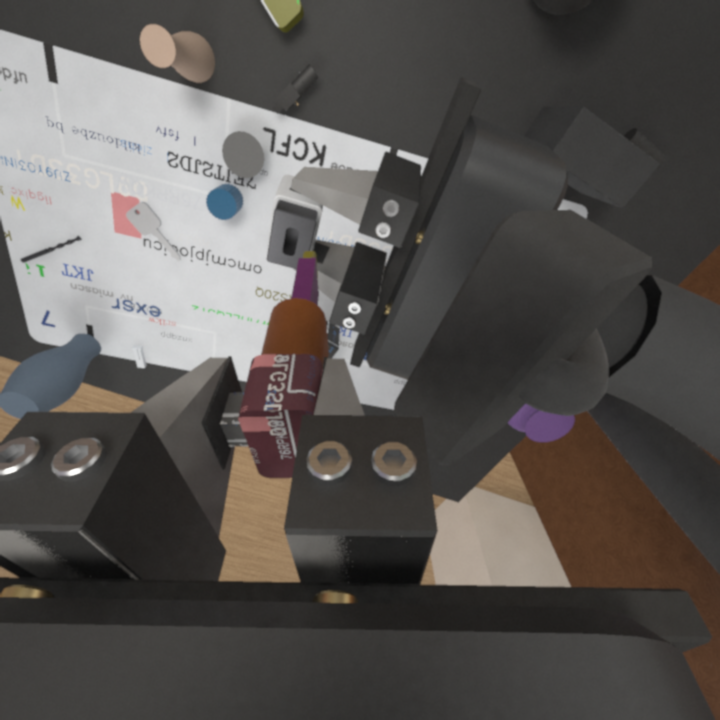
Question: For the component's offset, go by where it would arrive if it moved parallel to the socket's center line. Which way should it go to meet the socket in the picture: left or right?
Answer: Left

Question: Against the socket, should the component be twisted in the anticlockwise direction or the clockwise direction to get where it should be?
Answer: clockwise

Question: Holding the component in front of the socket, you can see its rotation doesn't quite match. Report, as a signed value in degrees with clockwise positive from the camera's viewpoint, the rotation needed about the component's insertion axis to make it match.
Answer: +17 degrees
